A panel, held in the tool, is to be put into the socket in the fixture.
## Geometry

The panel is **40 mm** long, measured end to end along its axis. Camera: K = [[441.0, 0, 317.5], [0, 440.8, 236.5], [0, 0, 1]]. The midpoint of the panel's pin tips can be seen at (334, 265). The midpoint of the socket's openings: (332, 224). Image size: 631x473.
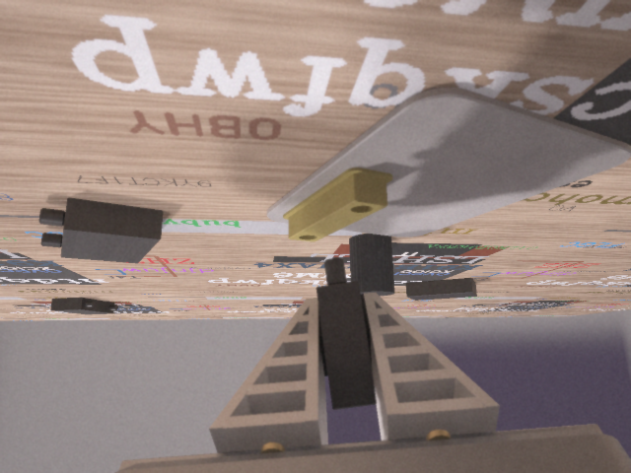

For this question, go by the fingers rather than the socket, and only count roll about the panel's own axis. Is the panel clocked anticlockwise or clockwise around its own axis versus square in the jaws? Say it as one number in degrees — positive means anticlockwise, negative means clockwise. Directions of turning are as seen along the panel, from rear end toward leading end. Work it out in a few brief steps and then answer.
Across its leading end, its midline runs from (326, 266) to (342, 264)
Square in the fingers, that would run from (326, 266) to (342, 264)
So it's rolled about 0°
Final answer: 0
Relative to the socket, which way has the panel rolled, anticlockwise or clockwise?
anticlockwise
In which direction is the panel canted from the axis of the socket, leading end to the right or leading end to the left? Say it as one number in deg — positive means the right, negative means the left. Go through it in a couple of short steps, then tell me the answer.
Leading end at (334, 265)
30 mm back along its center line: (347, 356)
If it were straight, that would be at (337, 357)
The difference has a component of 10.7 px to the right
At about 3.1 px/mm, that's 10.7 / 3.1 = 3.5 mm
Its rear end leans asin(3.5 / 30) = 7° that way, so its leading end points to the left
Final answer: -7
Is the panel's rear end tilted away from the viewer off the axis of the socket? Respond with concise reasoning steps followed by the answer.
If it were straight, the panel would be seen about 79° from end-on
It's seen about 84° from end-on
Its rear end leans 84 - 79 = 5° away from the viewer, so its leading end points toward the viewer
Final answer: yes
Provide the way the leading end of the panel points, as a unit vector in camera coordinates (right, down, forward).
[-0.14, -0.98, 0.17]
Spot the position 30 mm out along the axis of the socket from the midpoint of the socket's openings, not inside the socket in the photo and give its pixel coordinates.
(334, 313)
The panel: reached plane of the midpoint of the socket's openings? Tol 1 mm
no
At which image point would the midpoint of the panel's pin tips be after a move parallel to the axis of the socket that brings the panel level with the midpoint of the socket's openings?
(333, 225)
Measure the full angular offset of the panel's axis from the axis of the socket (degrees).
8
